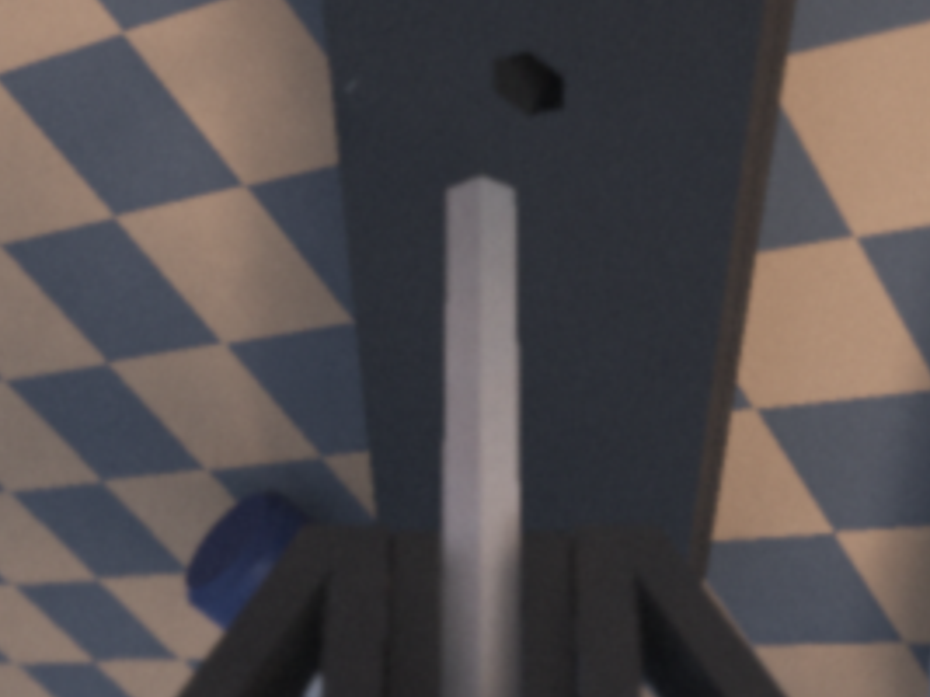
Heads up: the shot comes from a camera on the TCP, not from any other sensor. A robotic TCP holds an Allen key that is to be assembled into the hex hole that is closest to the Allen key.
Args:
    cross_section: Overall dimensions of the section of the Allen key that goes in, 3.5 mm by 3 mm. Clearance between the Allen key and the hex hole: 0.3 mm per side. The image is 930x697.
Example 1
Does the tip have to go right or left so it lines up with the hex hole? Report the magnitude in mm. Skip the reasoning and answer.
0.5 mm left
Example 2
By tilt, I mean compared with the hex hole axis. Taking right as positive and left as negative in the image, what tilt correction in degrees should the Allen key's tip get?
20°
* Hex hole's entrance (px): (528, 84)
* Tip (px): (481, 199)
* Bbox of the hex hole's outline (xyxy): [493, 51, 564, 115]
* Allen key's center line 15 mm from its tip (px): (481, 469)
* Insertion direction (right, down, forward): [0.35, -0.78, 0.52]
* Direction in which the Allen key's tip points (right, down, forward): [0.00, -0.84, 0.54]
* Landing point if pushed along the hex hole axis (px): (539, 87)
